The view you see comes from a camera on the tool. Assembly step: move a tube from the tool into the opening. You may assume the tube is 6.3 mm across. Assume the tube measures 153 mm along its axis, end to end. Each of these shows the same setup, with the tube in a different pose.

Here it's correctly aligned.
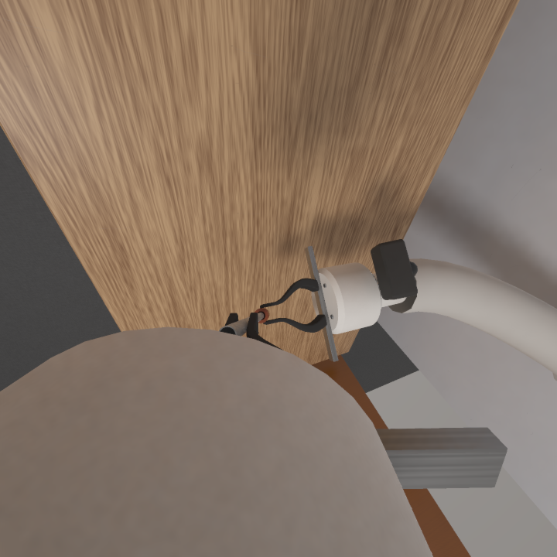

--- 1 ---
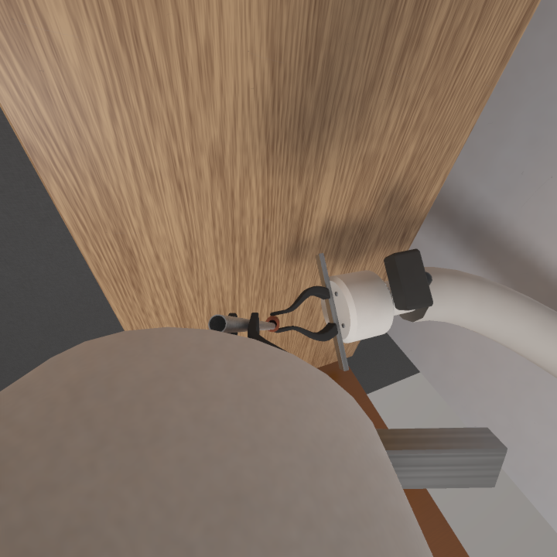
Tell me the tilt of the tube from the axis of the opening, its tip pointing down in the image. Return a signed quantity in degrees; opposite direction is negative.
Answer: 5

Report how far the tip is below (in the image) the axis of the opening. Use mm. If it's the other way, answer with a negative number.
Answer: 1.5

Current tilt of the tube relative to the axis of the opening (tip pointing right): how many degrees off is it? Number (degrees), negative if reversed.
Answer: 5
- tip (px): [272, 326]
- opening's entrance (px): [272, 324]

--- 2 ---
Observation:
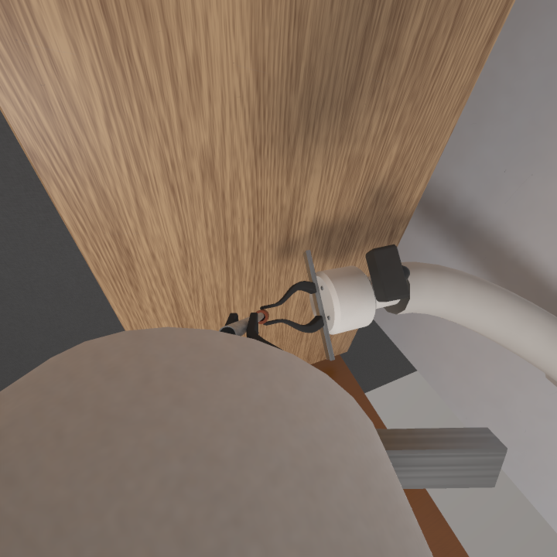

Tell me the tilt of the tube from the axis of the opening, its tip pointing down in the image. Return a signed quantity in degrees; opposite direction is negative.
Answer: 0

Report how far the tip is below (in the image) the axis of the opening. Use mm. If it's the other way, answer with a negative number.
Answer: -1.8

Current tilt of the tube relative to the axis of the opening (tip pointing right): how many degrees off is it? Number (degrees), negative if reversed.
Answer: 0
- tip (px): [260, 315]
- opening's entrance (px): [260, 317]

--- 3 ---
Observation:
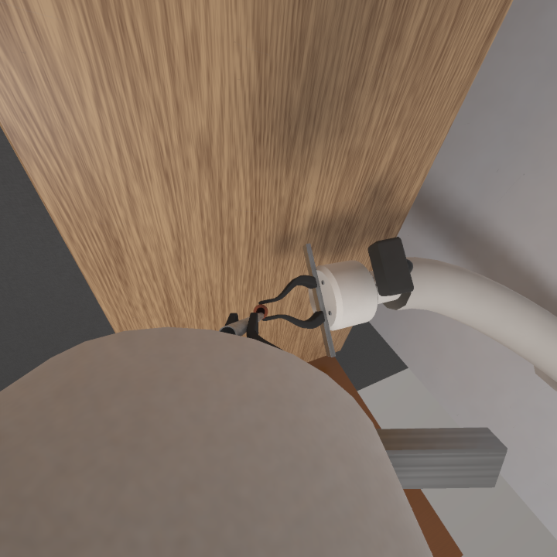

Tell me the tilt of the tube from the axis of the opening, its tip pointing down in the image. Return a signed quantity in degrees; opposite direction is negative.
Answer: 0

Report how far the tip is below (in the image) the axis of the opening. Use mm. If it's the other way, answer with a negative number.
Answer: 3.8

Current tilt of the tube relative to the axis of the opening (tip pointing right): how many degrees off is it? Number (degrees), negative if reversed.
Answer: 2
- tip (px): [260, 315]
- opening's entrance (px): [260, 311]

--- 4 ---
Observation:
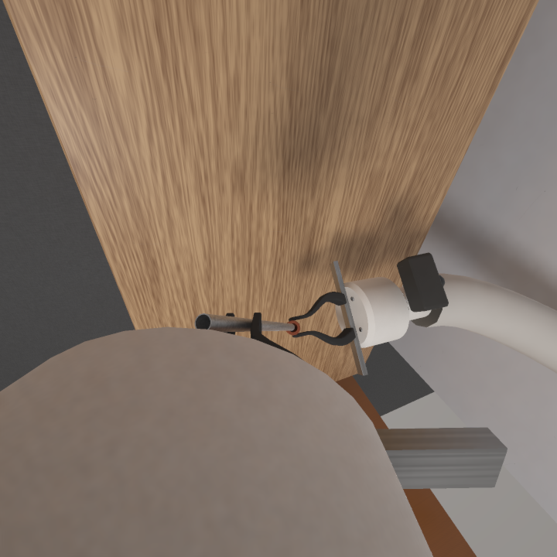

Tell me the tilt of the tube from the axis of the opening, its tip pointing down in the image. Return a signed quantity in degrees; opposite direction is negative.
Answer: 0

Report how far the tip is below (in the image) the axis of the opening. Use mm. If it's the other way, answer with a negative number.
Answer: -0.5

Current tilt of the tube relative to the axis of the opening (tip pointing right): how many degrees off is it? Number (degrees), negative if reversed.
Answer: 14
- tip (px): [291, 327]
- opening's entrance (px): [293, 327]
